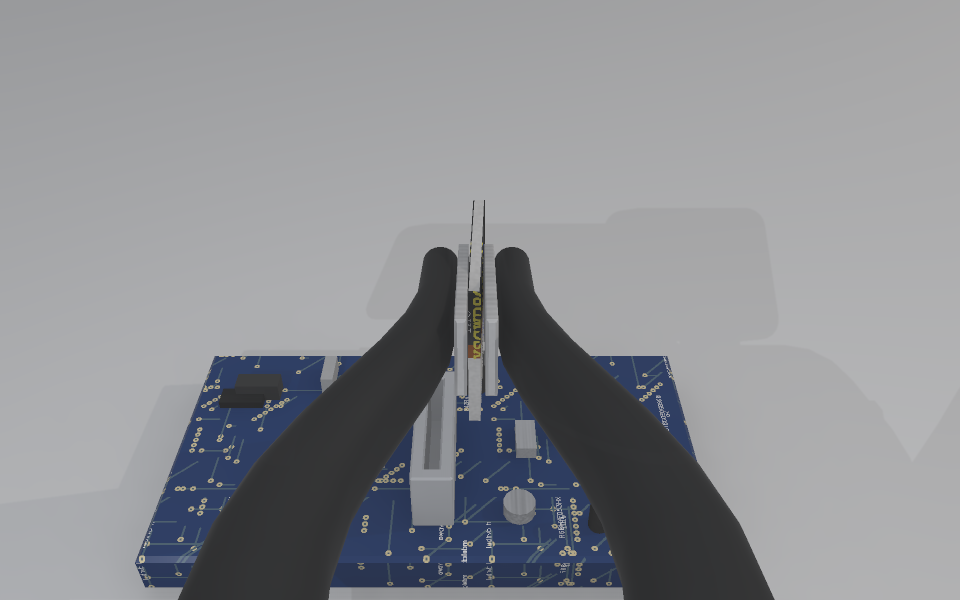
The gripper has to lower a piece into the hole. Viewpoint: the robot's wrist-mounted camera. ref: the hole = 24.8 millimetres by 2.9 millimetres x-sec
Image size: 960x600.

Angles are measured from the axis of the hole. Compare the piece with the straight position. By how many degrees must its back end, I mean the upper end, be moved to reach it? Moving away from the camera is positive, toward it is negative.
+6°

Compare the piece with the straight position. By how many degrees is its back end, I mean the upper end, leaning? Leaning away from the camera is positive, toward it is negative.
-6°

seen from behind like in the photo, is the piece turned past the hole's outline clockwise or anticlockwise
clockwise

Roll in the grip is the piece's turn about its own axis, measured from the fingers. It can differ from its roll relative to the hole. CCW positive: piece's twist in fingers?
-2°

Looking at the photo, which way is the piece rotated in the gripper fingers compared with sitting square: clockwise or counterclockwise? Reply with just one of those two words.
clockwise

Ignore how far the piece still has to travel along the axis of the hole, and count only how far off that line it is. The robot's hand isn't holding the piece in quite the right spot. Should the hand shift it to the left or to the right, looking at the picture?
It should shift it to the left.

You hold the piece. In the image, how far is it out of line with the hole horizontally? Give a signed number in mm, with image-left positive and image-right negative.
-9 mm

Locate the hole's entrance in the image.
(434, 420)

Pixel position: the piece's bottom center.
(477, 371)

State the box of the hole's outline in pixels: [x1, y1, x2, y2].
[423, 378, 443, 468]

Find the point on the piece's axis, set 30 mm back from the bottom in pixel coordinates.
(476, 251)

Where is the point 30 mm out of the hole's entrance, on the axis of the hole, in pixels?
(429, 302)

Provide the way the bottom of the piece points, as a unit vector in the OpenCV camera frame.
[0.00, 0.73, 0.68]

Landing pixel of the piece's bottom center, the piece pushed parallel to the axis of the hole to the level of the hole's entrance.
(477, 419)
